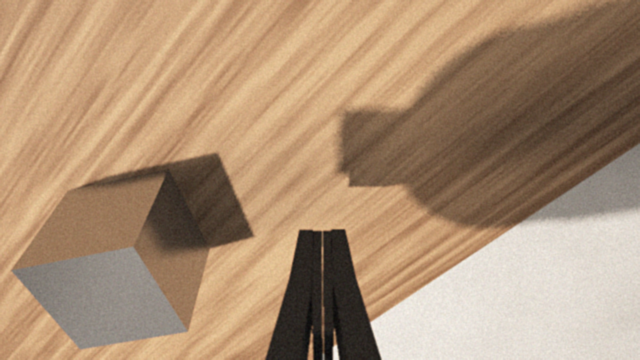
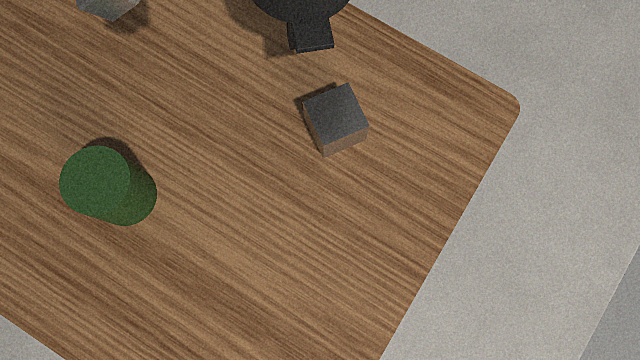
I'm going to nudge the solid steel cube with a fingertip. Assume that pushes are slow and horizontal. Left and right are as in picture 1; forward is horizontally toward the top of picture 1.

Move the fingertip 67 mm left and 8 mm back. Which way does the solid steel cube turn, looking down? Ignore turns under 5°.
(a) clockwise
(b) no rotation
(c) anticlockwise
c

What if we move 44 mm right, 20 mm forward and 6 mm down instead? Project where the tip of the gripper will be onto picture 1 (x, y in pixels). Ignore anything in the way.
[482, 180]
